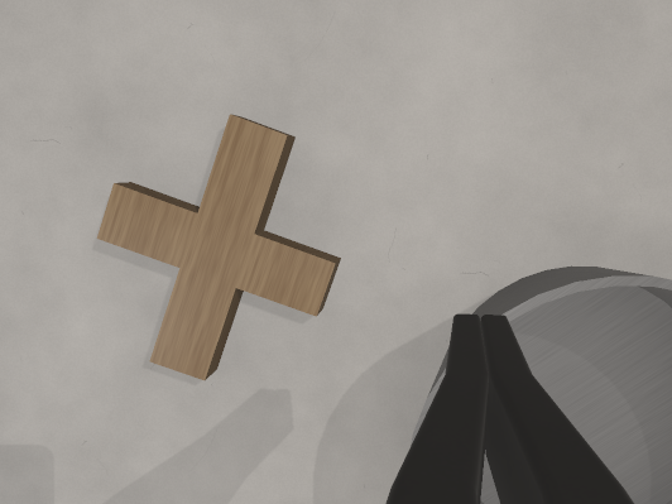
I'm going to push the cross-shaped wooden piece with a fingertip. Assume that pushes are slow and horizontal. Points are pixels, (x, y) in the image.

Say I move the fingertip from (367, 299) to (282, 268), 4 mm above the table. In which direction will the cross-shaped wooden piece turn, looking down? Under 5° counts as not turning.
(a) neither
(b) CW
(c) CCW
a
